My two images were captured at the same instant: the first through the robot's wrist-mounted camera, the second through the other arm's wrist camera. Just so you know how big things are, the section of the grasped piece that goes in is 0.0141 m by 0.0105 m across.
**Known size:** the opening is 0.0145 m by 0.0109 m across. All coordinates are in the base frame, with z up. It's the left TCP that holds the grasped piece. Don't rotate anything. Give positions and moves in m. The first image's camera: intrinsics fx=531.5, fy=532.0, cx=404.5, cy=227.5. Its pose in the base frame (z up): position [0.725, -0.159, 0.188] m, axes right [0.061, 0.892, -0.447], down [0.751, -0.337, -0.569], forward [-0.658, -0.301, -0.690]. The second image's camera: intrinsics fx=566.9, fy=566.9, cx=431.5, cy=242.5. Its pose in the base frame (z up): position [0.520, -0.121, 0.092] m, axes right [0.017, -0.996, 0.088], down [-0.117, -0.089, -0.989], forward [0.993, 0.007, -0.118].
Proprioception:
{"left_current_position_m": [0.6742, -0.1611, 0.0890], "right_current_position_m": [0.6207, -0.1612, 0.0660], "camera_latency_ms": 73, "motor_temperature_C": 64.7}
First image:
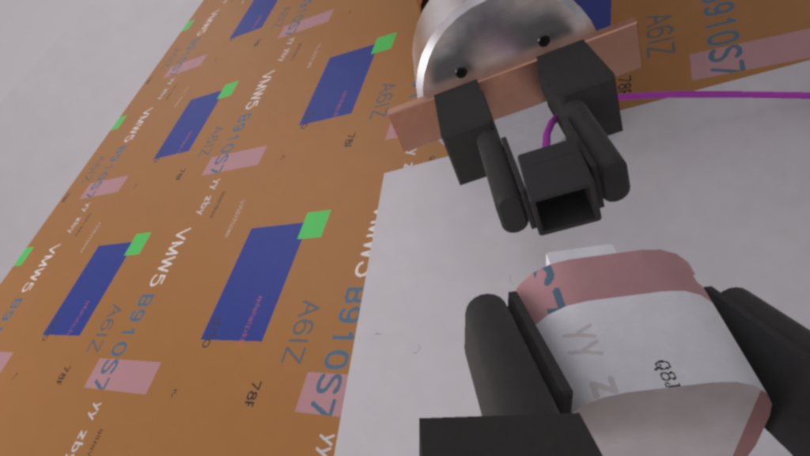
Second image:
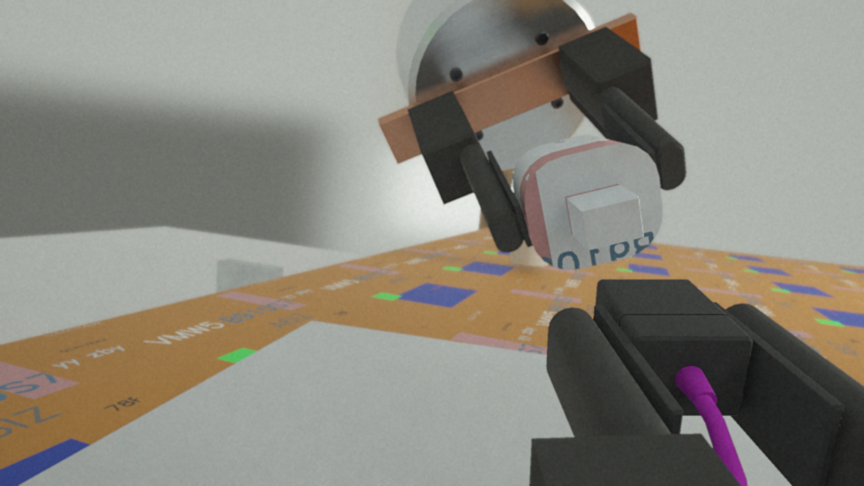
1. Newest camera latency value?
73 ms

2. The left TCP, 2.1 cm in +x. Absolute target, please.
[0.6952, -0.1611, 0.0890]

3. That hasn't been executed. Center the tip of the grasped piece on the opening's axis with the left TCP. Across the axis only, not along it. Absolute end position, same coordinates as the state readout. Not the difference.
[0.6760, -0.1597, 0.0802]
